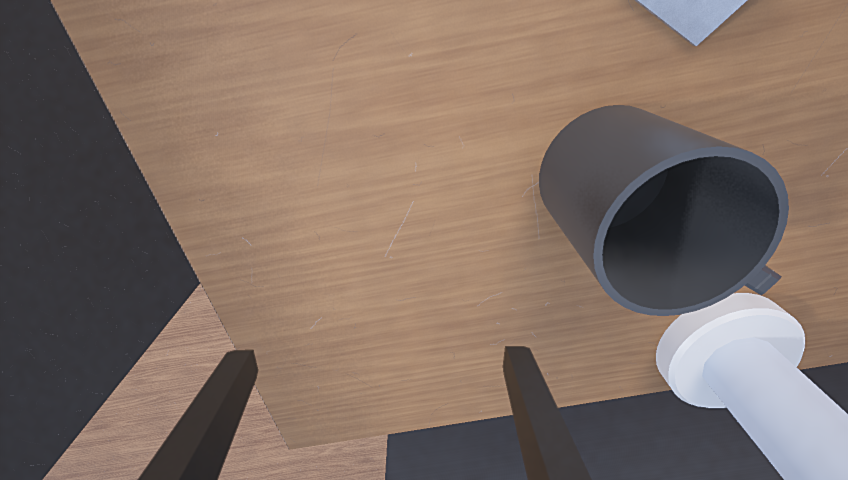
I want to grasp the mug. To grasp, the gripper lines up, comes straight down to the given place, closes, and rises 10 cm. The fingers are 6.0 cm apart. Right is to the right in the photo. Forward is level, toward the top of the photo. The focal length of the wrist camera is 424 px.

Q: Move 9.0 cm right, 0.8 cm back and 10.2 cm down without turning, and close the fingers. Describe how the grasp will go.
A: It's held firmly, and lifts cleanly.
